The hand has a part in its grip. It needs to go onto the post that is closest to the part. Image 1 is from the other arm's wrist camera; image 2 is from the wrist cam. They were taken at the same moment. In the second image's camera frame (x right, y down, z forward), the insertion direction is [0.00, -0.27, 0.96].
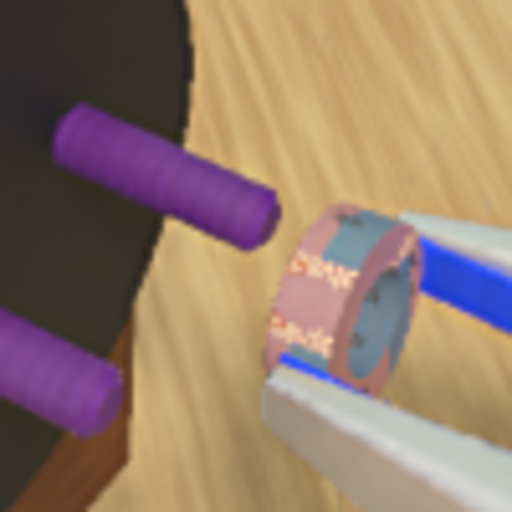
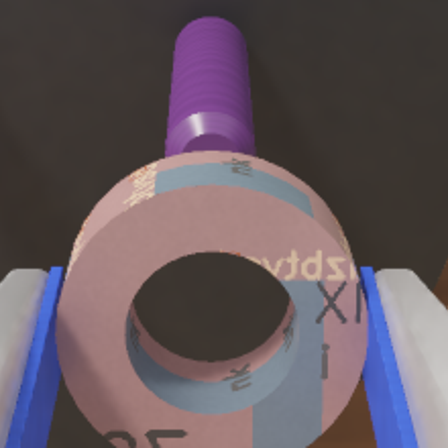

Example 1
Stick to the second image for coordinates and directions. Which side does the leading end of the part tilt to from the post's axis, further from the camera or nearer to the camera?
further
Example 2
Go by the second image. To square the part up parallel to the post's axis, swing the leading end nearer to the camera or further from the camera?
nearer
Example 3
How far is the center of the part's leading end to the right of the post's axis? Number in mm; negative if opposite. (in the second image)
0.1
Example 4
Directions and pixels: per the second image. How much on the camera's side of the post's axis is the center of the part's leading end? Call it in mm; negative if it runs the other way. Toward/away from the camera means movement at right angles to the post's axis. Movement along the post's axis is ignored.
-12.1
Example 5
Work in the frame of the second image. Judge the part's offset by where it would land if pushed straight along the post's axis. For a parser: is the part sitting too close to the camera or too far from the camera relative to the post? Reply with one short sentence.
It is too far from the camera.
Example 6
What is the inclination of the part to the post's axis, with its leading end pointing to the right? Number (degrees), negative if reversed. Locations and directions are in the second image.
-1
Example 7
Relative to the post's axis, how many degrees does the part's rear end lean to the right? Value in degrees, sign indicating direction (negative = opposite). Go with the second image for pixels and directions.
1
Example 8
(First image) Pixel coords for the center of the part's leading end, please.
x=315, y=300
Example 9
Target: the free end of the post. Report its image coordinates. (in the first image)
x=270, y=225
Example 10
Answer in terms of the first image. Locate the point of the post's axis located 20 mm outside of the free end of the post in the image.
x=376, y=274
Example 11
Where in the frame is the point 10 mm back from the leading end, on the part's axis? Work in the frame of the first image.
x=368, y=320
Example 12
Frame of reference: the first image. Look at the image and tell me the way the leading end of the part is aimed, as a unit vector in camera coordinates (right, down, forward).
[-0.86, -0.24, 0.44]
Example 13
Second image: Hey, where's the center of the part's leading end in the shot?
x=211, y=287
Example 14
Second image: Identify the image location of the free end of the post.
x=210, y=160
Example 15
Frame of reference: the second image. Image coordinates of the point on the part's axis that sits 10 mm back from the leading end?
x=212, y=327
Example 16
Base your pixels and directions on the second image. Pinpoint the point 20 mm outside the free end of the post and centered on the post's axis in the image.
x=210, y=241
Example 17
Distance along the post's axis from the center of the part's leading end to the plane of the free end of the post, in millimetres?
9.6 mm
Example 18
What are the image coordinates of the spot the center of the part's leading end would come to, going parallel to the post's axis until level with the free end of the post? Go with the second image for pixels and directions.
x=211, y=246
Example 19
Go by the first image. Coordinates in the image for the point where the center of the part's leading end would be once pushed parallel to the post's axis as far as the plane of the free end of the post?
x=266, y=277
